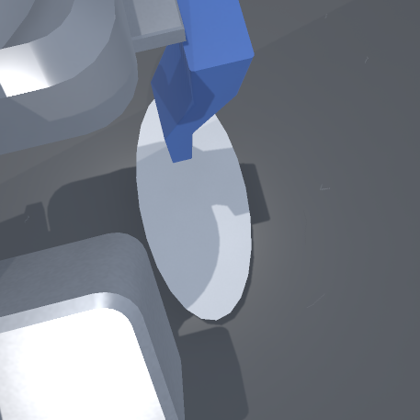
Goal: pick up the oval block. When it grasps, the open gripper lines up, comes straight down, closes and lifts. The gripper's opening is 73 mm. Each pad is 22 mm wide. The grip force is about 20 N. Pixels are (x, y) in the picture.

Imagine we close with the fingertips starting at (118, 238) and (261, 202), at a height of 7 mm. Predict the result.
It's held firmly, and lifts cleanly.
